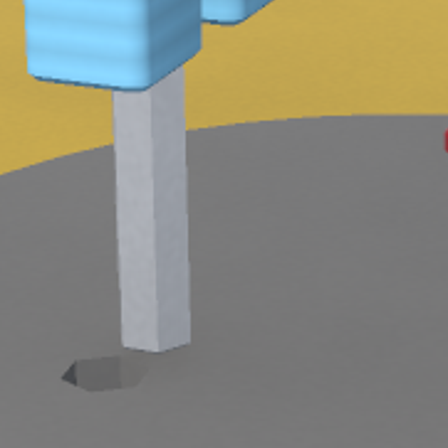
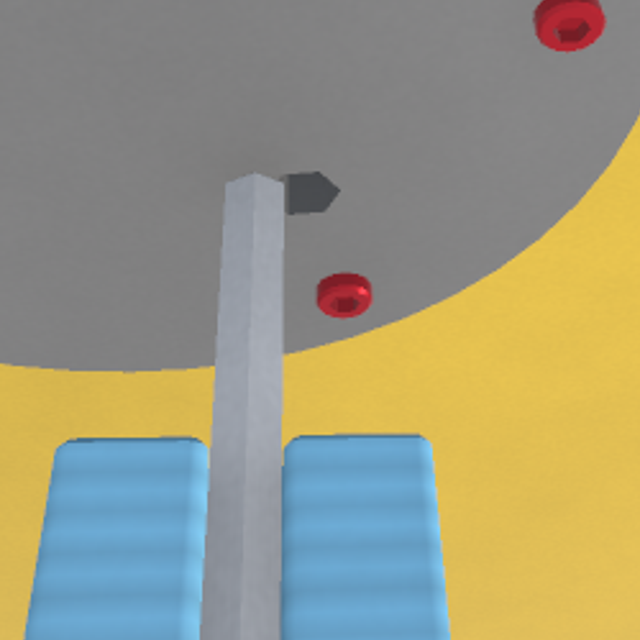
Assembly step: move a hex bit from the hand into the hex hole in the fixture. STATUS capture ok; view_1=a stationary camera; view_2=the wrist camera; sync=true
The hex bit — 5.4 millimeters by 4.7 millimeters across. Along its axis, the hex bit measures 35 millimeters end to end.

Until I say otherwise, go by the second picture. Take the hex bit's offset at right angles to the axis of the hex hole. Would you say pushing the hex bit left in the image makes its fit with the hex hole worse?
Yes

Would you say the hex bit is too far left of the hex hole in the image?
Yes

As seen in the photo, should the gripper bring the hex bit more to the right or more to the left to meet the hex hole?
It should bring it more to the right.

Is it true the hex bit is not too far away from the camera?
Yes

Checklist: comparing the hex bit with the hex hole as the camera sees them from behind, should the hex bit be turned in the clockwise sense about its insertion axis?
Yes

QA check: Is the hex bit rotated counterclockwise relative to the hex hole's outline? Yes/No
Yes
